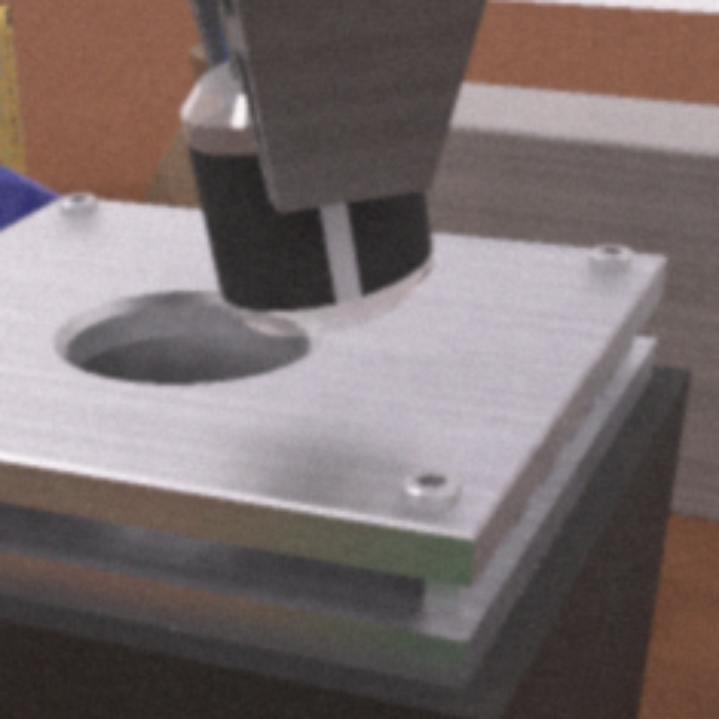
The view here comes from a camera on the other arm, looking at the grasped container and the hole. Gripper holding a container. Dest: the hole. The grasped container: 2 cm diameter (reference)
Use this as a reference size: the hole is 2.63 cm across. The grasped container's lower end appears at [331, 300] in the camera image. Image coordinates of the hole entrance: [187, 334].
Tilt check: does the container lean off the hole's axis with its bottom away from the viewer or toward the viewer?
Away
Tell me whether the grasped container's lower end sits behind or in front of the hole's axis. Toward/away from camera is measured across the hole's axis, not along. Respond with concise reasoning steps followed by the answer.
Bottom at [331, 300], hole at [187, 334]
Gap along the axis ≈ 8.7 mm
Pushed straight in, it lands at [329, 388]
Its miss has a component of 57.8 px toward the viewer
Scale that way ≈ 3.56 px/mm
Offset = 57.8 / 3.56 = 16.2 mm
Final answer: In front
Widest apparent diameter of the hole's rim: 246 px
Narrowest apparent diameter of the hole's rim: 86 px
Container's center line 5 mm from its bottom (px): [321, 248]
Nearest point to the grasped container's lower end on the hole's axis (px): [184, 251]
